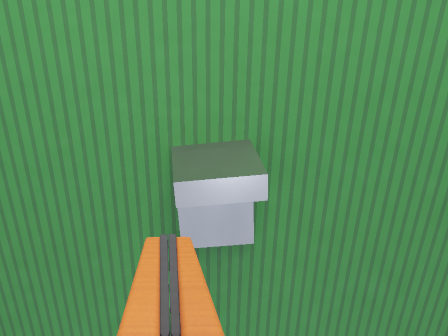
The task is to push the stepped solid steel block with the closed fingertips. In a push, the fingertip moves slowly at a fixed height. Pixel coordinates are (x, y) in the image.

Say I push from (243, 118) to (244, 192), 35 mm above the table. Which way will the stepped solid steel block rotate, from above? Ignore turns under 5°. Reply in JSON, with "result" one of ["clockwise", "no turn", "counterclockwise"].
{"result": "clockwise"}
